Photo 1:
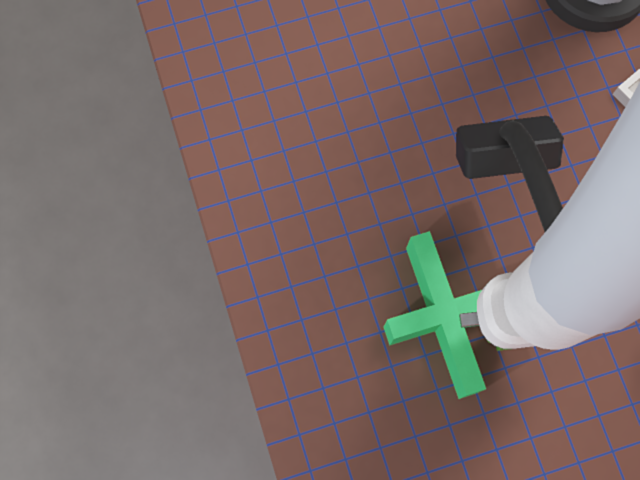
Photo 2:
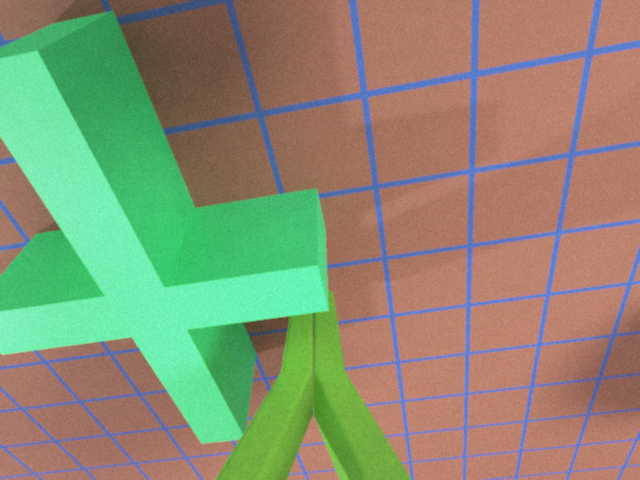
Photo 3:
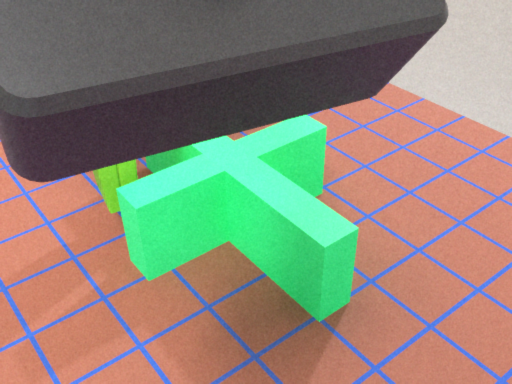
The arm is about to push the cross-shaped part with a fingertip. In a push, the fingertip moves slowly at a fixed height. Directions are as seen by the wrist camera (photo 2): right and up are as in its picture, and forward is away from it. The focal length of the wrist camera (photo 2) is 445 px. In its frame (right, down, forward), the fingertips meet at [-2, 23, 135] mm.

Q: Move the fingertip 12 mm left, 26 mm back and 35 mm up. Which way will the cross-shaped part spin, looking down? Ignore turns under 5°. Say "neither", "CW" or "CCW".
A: CCW
